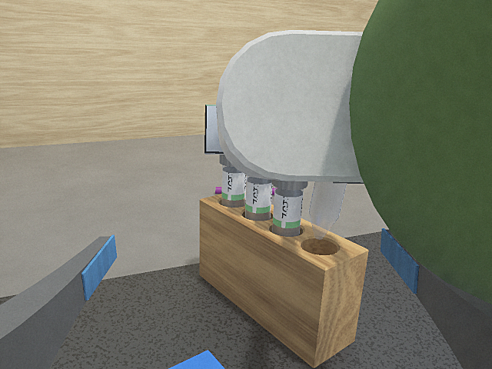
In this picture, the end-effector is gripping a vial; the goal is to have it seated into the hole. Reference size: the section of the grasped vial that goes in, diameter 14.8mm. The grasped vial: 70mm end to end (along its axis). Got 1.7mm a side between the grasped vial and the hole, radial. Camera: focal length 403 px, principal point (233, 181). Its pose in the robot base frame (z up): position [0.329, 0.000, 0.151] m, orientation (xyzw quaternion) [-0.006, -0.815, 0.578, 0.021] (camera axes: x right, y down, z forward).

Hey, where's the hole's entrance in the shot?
(319, 245)
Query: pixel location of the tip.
(318, 237)
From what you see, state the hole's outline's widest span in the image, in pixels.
38
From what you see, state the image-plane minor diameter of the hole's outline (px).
17
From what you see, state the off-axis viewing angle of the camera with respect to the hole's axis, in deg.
63
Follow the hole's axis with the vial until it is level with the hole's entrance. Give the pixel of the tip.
(317, 241)
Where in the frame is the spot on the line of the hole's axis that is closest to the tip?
(319, 241)
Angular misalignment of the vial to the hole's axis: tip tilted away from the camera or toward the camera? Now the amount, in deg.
2° toward
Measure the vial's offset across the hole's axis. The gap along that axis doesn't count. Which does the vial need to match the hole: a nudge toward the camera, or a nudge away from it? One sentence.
It needs a nudge toward the camera.
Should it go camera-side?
Yes.
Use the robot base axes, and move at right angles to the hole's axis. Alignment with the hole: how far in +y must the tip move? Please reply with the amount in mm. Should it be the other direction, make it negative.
4
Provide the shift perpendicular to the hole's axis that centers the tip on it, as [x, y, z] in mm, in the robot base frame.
[0.2, 3.9, 0.0]
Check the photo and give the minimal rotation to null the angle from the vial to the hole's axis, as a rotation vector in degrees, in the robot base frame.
[0, 6, 0]
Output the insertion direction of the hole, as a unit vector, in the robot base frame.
[0.00, 0.00, -1.00]
